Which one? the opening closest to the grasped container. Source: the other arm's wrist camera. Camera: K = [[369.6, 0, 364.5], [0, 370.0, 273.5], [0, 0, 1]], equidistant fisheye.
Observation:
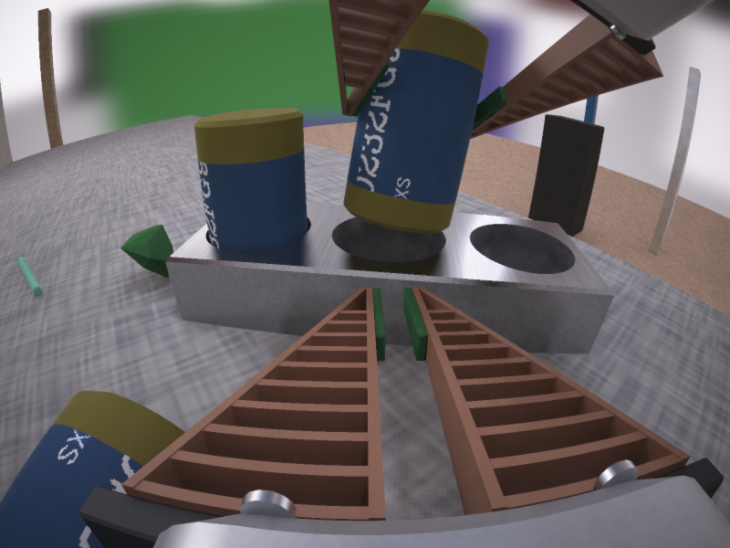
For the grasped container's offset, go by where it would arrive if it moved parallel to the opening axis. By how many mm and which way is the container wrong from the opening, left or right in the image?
2.5 mm right

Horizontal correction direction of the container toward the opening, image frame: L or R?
L

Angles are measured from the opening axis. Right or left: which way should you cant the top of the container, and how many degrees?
Left, 8 degrees

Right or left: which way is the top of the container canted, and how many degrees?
Right, 8 degrees

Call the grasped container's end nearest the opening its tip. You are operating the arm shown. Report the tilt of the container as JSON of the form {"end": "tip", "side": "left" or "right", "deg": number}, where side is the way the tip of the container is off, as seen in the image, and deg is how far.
{"end": "tip", "side": "left", "deg": 8}

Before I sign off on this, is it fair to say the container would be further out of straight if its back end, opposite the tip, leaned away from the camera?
Yes

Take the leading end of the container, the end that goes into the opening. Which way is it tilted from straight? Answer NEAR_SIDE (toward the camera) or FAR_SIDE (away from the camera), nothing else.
NEAR_SIDE
